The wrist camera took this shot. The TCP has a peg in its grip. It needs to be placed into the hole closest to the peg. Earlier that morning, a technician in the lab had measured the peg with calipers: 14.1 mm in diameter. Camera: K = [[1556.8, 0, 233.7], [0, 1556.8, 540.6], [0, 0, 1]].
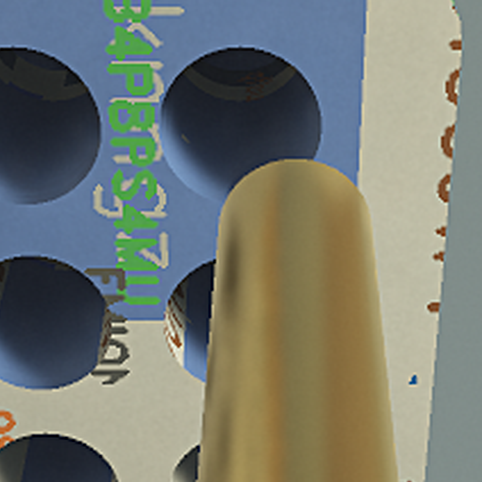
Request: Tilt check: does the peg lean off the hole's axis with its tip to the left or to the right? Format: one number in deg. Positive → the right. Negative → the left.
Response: +2
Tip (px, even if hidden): x=295, y=224
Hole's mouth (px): x=240, y=128
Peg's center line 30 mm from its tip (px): x=296, y=388
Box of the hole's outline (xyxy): [158, 48, 321, 204]
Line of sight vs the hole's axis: 21°
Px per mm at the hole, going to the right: 9.5
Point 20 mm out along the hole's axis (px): x=240, y=207
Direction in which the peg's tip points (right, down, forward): [0.03, -0.59, 0.81]
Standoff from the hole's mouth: 24.0 mm
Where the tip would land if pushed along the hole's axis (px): x=287, y=127
